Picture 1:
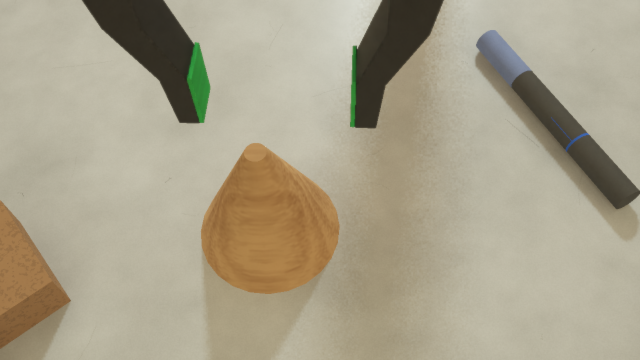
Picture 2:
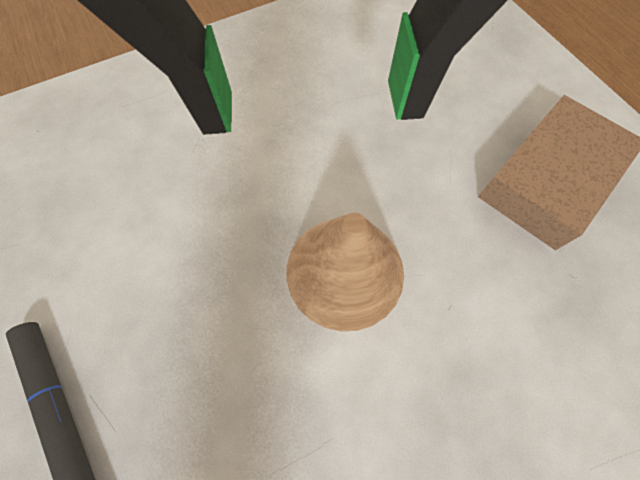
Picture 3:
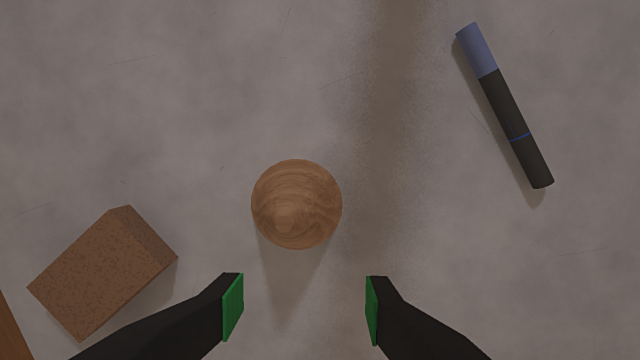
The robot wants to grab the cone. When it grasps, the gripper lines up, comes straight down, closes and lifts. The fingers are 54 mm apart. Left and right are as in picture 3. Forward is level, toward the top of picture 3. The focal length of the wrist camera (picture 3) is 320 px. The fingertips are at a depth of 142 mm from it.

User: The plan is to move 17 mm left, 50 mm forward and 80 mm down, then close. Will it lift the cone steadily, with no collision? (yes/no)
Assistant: no

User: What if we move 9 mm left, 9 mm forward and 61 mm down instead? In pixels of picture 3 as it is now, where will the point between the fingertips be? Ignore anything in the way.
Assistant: (296, 238)

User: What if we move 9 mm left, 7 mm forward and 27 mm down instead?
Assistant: (291, 257)

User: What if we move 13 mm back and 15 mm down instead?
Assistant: (306, 306)

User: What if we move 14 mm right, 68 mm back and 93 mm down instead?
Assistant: (332, 327)
